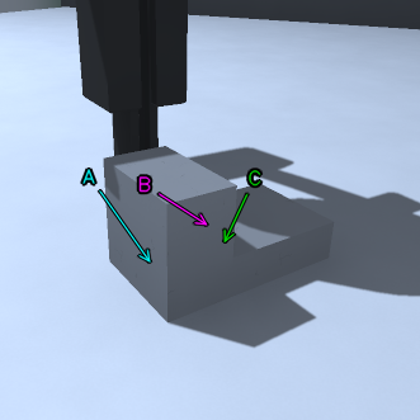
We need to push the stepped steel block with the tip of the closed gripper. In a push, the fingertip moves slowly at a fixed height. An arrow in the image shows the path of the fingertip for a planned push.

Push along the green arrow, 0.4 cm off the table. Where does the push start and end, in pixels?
From (247, 194) to (224, 241)

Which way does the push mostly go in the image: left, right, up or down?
down

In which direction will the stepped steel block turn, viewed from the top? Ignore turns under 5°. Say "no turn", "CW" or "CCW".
CW
